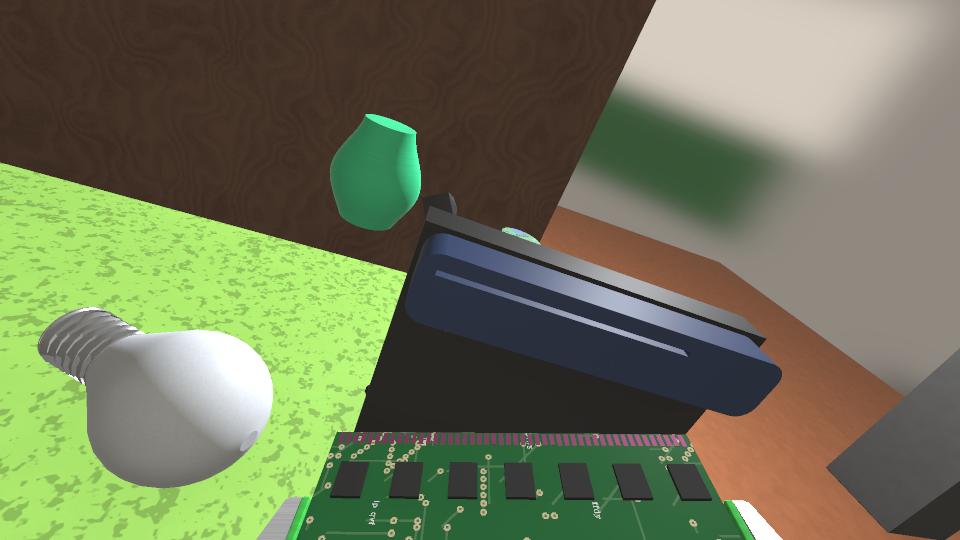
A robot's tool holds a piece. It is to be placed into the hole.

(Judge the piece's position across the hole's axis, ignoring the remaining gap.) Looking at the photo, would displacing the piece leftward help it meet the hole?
No

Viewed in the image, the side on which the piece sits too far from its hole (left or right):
Left

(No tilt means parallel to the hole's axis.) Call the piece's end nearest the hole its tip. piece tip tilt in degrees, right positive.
1.9

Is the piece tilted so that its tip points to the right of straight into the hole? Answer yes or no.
yes

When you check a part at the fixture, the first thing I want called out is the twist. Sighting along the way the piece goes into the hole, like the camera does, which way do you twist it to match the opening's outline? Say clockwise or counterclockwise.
clockwise

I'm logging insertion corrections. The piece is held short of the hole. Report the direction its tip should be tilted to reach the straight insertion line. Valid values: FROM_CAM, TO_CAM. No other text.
FROM_CAM

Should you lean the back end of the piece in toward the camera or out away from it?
toward

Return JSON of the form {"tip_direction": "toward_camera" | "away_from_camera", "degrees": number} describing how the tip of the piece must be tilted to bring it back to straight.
{"tip_direction": "away_from_camera", "degrees": 2.0}

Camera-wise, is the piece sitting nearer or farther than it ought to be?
farther
